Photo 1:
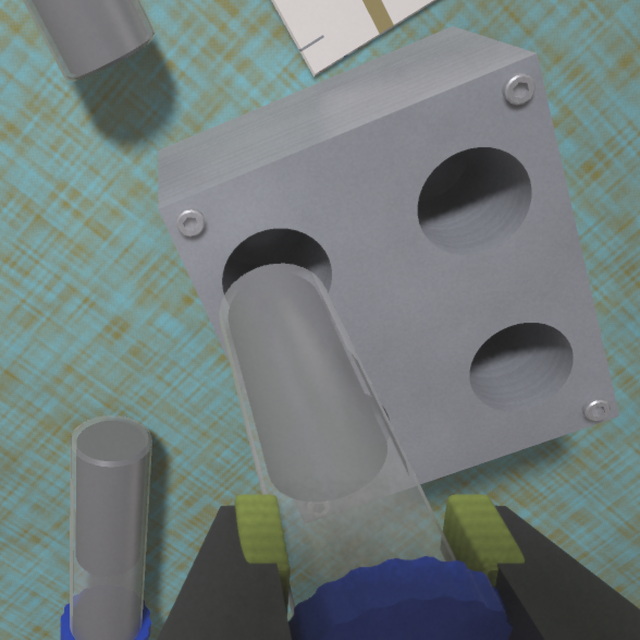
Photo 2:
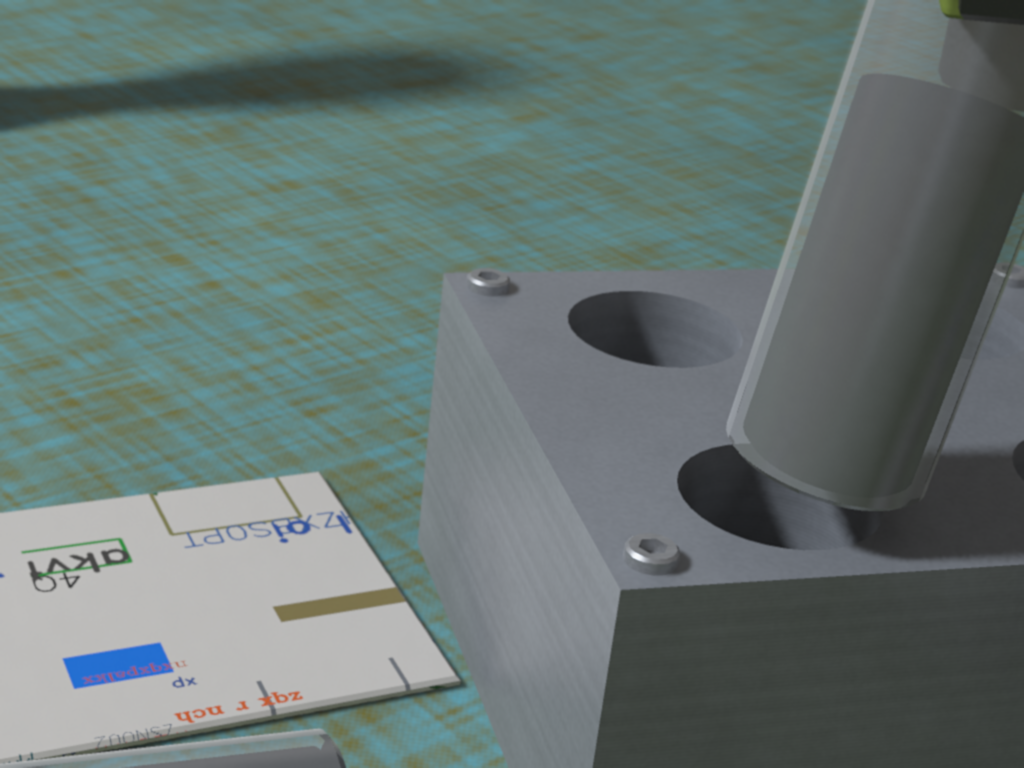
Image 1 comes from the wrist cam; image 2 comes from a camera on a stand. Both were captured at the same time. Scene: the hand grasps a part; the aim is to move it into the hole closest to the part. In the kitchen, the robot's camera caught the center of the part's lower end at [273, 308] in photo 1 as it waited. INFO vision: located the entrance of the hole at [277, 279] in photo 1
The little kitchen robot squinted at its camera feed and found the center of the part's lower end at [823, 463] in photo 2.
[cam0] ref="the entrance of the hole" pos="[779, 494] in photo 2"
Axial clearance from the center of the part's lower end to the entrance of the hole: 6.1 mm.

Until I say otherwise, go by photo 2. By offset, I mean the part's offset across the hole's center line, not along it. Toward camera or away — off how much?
1.1 mm toward the camera.

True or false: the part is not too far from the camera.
True

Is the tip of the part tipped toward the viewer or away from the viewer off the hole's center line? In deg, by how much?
5 deg toward

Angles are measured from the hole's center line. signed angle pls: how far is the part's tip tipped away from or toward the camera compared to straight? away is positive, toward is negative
-5°

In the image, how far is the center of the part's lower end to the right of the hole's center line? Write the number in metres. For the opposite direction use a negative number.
0.0044

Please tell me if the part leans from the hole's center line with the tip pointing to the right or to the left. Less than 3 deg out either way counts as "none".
left

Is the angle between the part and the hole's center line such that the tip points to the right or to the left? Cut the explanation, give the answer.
left
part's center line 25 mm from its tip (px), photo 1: [299, 380]
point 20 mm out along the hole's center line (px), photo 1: [291, 320]
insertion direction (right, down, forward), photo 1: [-0.03, -0.39, 0.92]
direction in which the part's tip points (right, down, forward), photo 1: [-0.10, -0.51, 0.85]
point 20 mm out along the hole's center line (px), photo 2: [808, 350]
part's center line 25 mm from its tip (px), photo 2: [890, 276]
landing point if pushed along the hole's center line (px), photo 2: [814, 505]
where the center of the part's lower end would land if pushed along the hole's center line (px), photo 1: [269, 296]
